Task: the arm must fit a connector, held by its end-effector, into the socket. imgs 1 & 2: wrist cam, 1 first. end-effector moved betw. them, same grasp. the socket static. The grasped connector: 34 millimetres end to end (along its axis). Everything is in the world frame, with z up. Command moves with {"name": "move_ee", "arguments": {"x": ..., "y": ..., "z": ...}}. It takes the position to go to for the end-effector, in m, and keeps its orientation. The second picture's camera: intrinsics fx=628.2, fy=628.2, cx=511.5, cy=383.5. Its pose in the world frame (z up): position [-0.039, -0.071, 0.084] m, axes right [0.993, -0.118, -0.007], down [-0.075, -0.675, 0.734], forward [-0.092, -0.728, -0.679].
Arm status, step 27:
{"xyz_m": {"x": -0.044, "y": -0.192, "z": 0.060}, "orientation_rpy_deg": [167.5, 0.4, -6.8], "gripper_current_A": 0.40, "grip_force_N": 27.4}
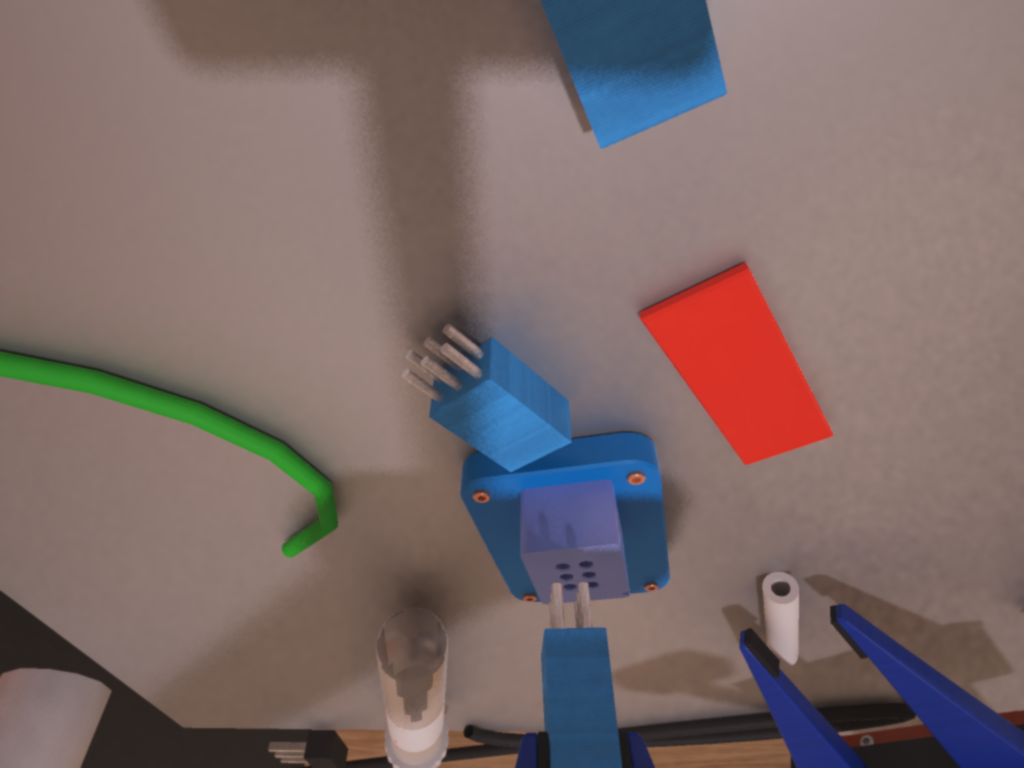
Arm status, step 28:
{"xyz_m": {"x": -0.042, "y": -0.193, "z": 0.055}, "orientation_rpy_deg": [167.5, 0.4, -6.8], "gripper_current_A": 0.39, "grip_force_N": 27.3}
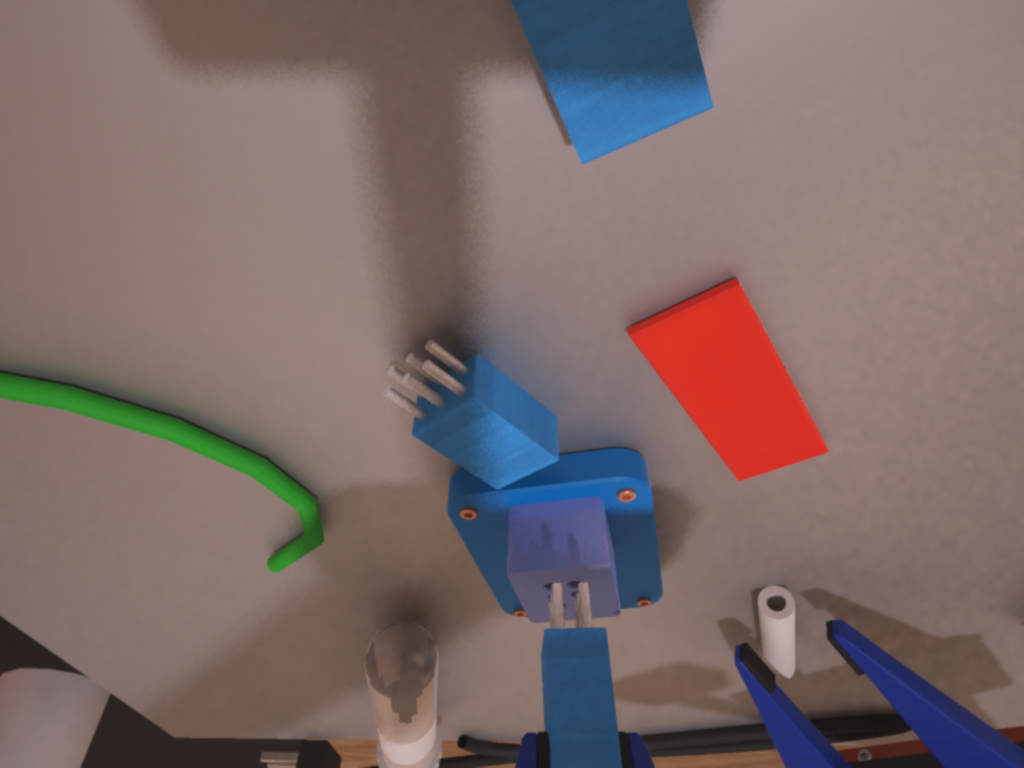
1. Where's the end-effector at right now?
{"x": -0.042, "y": -0.193, "z": 0.055}

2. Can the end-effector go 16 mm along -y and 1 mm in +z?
{"name": "move_ee", "arguments": {"x": -0.042, "y": -0.209, "z": 0.056}}

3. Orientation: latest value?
[167.5, 0.4, -6.8]

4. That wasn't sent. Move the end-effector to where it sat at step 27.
{"name": "move_ee", "arguments": {"x": -0.044, "y": -0.192, "z": 0.060}}
